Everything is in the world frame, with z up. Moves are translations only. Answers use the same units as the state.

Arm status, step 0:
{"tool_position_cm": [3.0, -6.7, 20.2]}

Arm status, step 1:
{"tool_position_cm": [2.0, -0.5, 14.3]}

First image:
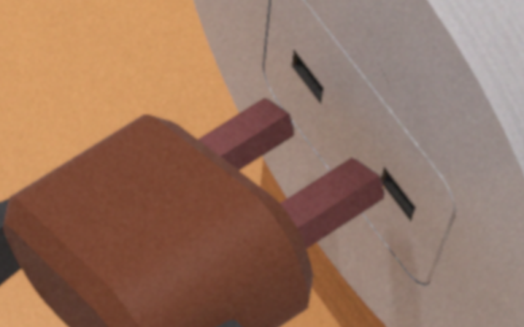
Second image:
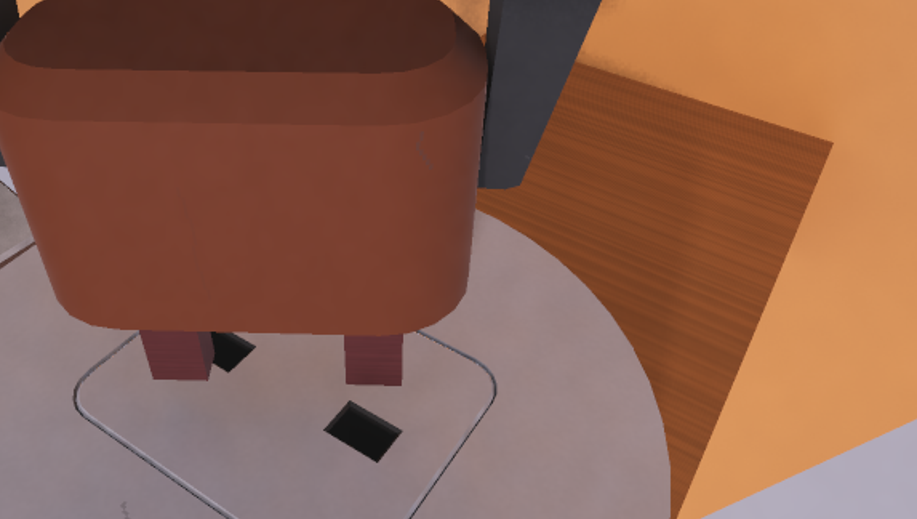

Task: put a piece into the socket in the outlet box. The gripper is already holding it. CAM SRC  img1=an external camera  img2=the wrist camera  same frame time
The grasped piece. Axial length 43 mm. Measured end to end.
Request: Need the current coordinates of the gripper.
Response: [2.0, -0.5, 14.3]

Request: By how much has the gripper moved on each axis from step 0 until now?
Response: [-1.0, 6.2, -5.9]
